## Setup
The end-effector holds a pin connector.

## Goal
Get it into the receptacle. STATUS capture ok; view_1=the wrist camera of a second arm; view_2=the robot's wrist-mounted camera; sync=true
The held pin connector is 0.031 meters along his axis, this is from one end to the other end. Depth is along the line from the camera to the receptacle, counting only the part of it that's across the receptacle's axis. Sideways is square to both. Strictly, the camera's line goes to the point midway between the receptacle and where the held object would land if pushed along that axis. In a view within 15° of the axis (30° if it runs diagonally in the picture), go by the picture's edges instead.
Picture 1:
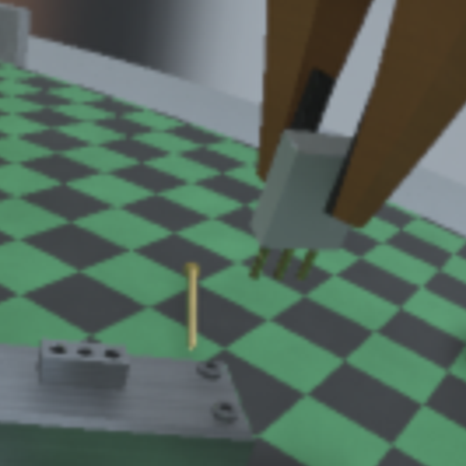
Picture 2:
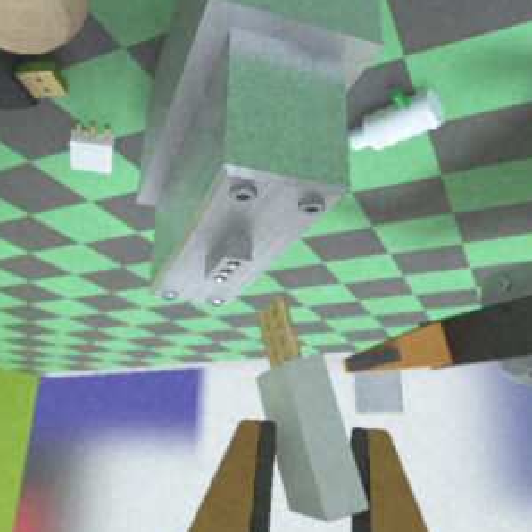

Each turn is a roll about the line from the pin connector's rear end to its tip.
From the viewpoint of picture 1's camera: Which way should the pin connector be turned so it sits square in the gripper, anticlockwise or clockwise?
anticlockwise
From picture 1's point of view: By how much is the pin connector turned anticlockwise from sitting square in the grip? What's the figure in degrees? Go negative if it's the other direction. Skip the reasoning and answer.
-20
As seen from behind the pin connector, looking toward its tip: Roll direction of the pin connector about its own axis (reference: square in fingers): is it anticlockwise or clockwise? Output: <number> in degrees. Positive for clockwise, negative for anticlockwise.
20
